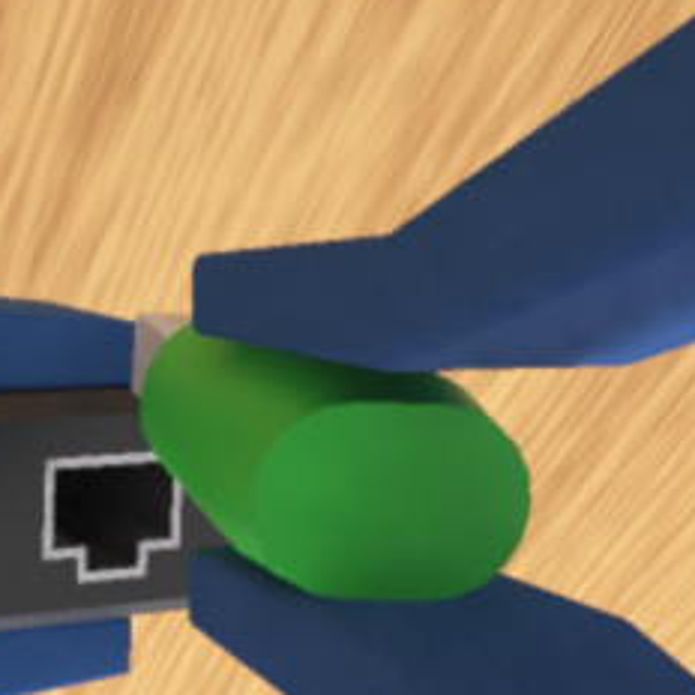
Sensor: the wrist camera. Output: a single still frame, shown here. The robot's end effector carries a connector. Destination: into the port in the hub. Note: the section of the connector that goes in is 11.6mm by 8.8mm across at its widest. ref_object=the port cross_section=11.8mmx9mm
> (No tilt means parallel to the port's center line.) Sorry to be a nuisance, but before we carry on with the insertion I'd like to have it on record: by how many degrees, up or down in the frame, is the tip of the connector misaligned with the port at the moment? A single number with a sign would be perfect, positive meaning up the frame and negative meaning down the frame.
+11°
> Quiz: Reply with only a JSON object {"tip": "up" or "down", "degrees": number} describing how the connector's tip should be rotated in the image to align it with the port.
{"tip": "down", "degrees": 11}
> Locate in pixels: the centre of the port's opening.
(113, 504)
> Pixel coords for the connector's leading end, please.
(202, 352)
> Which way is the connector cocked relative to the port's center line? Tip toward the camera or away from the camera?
away
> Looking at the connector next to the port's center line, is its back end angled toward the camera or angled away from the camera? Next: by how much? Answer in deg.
toward, 18°
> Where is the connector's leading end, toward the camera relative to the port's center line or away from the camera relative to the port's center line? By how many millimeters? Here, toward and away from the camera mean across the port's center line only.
away, 2 mm
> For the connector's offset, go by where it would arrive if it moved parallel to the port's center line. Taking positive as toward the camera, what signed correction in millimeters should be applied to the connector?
+2 mm
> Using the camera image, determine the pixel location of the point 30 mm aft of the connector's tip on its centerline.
(343, 464)
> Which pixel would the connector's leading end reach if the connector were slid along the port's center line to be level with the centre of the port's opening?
(185, 348)
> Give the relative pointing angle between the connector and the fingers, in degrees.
15°
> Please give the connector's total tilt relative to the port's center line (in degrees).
21°
